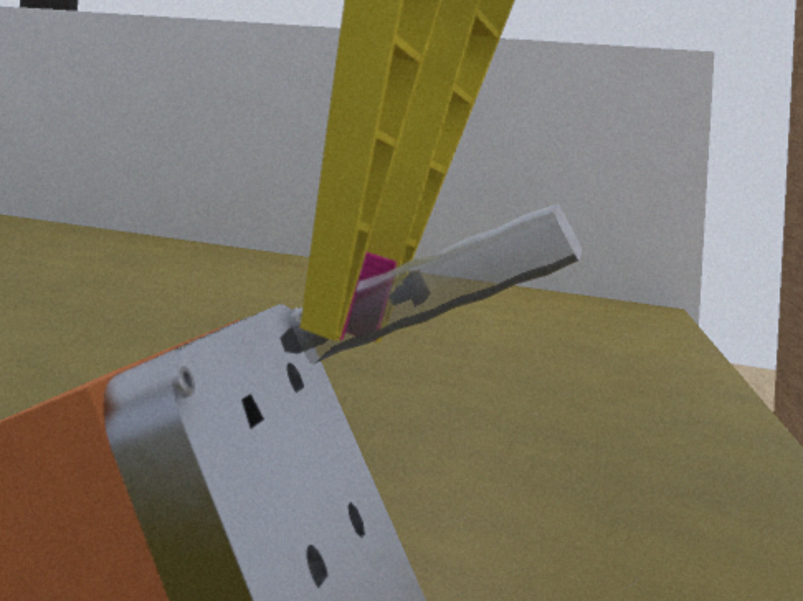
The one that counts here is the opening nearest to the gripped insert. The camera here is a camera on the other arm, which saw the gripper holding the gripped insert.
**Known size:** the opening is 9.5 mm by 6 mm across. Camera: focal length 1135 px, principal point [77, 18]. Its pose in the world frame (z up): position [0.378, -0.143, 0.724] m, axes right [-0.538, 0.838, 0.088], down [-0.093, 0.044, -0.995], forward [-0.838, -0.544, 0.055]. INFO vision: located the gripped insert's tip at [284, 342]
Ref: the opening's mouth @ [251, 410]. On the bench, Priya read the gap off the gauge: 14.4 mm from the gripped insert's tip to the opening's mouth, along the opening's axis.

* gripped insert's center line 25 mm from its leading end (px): [396, 298]
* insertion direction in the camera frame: [-0.81, 0.45, 0.37]
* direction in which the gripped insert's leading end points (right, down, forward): [-0.81, 0.45, 0.37]
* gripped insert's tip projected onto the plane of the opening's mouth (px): [224, 366]
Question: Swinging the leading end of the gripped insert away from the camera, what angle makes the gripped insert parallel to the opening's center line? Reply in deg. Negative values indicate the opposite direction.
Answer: 0
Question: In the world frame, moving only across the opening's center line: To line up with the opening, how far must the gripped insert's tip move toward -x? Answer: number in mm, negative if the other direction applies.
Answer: 4.9
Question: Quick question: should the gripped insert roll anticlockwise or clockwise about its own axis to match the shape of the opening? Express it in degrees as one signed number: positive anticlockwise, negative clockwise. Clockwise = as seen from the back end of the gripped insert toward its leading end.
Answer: -3
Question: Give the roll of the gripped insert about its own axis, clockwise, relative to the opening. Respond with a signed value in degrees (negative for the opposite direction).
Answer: -3
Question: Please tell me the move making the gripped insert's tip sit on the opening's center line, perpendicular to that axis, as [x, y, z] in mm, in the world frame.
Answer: [-4.9, 4.8, -9.0]
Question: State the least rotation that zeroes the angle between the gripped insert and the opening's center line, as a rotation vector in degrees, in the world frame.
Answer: [0, 0, 0]
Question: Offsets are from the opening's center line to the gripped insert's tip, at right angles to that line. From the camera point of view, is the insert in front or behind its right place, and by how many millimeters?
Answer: In front, 5.1 mm
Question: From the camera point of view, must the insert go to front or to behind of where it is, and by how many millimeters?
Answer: To behind, 5.1 mm
